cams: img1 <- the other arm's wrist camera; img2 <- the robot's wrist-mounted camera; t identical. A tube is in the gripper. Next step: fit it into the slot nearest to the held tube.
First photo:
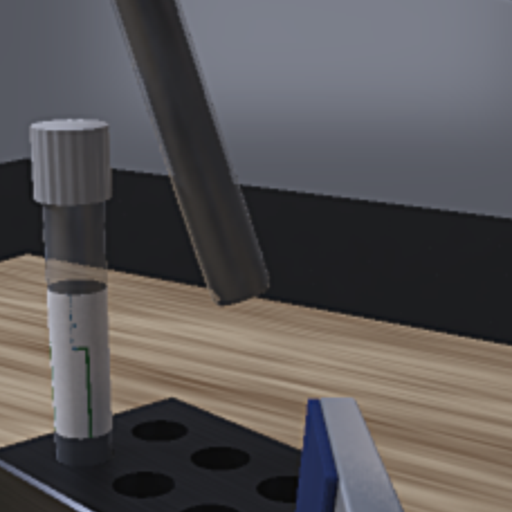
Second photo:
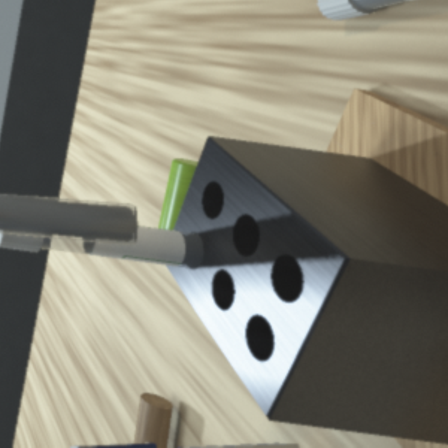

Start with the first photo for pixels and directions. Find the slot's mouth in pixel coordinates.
(220, 458)
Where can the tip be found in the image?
(242, 295)
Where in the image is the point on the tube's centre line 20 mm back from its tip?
(201, 170)
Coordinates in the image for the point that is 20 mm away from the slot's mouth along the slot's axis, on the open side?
(220, 342)
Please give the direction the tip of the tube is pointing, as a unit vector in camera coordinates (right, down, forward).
[0.33, 0.89, 0.31]
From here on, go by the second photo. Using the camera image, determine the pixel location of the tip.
(135, 224)
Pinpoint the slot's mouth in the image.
(245, 235)
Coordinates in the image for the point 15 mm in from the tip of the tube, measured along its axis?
(67, 219)
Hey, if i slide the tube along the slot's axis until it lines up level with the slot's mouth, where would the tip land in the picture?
(256, 241)
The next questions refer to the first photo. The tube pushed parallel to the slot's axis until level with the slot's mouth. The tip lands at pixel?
(241, 463)
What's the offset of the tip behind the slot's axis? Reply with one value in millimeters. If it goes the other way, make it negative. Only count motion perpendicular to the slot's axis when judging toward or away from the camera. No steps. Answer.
-2.2
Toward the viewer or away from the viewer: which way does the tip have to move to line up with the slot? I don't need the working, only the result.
away
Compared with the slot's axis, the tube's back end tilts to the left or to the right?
left
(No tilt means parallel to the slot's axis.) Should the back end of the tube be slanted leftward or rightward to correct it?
It should be slanted rightward.
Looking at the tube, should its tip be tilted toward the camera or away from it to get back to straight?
away
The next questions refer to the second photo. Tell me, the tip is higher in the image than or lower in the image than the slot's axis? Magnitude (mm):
1.0 mm lower
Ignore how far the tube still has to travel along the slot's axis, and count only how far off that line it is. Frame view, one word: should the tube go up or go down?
up
